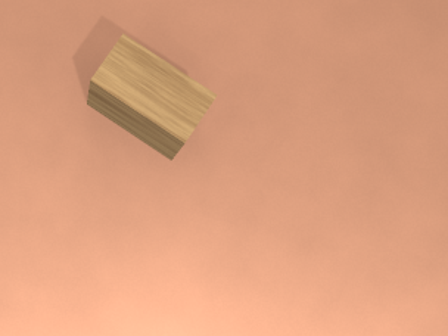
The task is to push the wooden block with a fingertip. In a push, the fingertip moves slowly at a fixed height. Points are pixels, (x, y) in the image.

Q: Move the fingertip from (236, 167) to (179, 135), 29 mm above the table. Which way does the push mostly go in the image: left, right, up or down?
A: left

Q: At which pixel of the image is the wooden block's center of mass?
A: (148, 99)

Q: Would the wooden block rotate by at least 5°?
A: Yes.
